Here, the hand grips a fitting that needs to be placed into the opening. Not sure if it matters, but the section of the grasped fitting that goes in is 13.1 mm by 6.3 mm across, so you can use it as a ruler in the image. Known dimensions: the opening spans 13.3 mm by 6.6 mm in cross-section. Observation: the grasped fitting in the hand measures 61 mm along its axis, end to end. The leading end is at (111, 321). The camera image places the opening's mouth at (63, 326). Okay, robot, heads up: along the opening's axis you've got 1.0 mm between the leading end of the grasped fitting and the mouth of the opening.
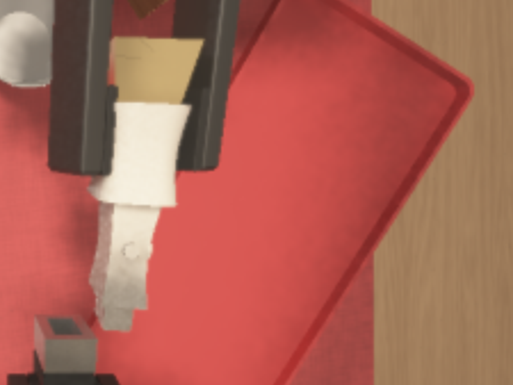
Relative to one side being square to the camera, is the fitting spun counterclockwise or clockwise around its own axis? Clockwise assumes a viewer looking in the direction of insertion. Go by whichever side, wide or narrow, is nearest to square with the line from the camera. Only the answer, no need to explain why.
Counterclockwise
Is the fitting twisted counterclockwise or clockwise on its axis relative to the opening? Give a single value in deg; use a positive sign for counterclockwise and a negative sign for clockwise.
-5
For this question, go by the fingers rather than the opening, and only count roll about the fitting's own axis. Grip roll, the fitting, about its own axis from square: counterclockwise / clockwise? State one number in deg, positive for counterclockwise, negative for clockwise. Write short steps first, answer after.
Across its leading end, its midline runs from (99, 320) to (124, 322)
Square in the fingers, that would run from (101, 322) to (122, 320)
So it's rolled about 27° clockwise
Answer: -27
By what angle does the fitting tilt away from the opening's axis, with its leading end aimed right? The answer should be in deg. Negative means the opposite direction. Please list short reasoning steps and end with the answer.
Leading end at (111, 321)
50 mm back along its center line: (139, 102)
If it were straight, that would be at (125, 103)
The difference has a component of 13.8 px right
At about 4.81 px/mm, that's 13.8 / 4.81 = 2.9 mm
Its rear end leans asin(2.9 / 50) = 3° that way, so its leading end points left
Answer: -3
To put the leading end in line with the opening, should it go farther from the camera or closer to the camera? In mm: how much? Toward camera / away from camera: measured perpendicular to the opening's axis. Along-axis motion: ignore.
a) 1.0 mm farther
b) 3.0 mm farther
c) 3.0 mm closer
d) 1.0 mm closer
c
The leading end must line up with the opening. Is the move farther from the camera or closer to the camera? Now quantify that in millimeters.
3.0 mm closer
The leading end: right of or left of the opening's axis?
Right
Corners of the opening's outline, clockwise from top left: (46, 317), (72, 317), (83, 335), (54, 335)
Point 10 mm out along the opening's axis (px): (65, 285)
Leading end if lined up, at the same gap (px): (64, 321)
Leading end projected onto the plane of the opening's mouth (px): (111, 325)
